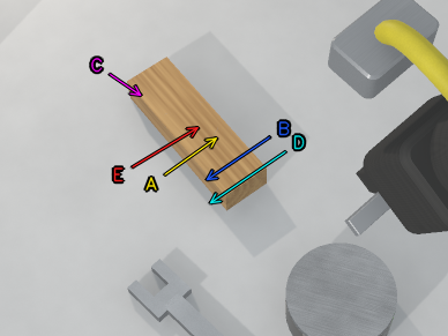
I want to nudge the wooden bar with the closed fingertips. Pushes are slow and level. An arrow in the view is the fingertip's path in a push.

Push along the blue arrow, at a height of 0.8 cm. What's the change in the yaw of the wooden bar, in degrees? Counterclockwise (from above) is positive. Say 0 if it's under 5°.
-32

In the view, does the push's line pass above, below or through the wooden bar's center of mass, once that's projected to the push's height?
Below it

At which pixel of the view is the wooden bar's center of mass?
[195, 131]

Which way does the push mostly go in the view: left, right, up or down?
left

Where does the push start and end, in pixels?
From [269, 137] to [207, 179]
